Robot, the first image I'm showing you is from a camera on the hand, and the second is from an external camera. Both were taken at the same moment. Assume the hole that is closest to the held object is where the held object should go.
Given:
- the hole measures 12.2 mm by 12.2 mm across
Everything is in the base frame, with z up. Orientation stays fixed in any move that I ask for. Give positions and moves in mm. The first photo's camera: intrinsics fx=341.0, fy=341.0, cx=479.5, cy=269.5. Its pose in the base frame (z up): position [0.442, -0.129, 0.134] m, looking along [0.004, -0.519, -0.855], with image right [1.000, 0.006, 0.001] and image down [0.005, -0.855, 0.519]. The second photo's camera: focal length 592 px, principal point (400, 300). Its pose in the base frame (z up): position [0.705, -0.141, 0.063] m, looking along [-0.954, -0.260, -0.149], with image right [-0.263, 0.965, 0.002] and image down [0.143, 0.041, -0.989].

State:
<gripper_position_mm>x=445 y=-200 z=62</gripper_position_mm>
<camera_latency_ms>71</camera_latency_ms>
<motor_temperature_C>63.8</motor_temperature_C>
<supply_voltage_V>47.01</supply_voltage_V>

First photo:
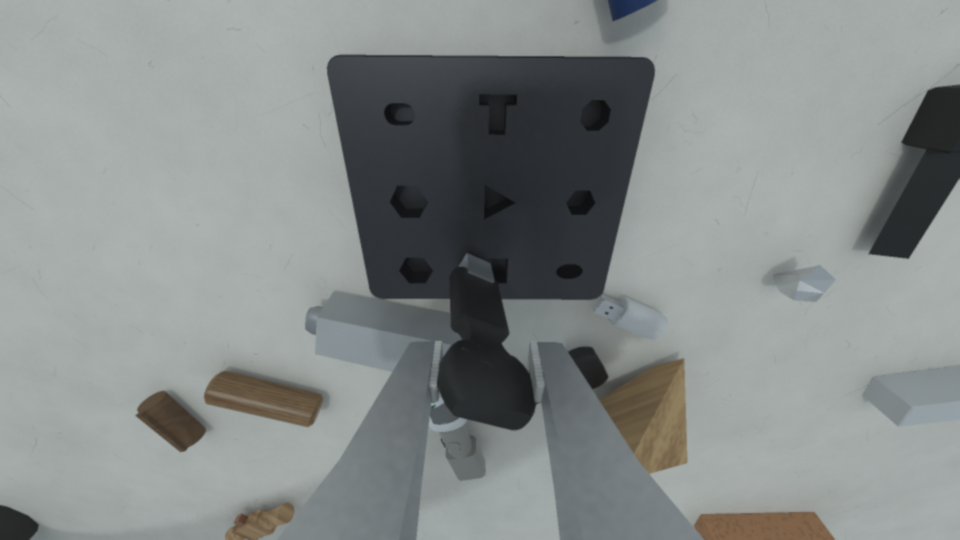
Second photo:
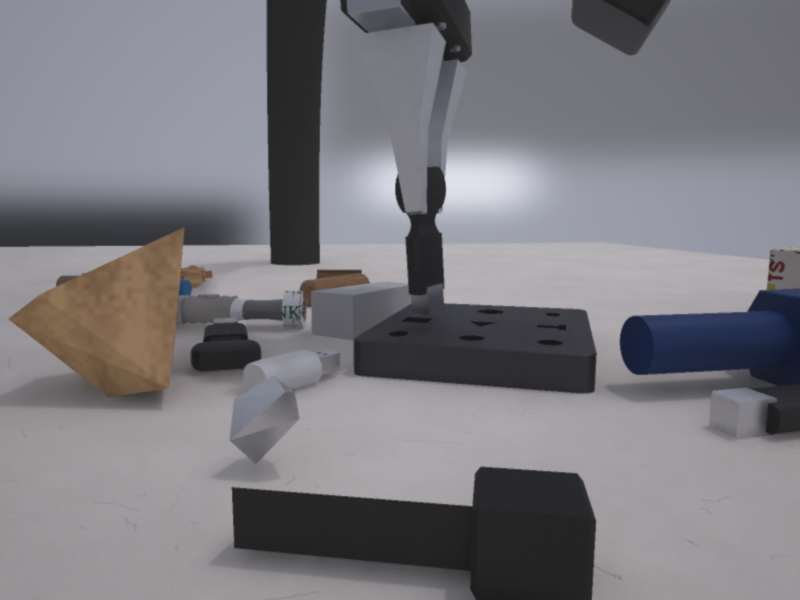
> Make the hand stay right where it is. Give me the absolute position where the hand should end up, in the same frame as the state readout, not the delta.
x=445 y=-200 z=62
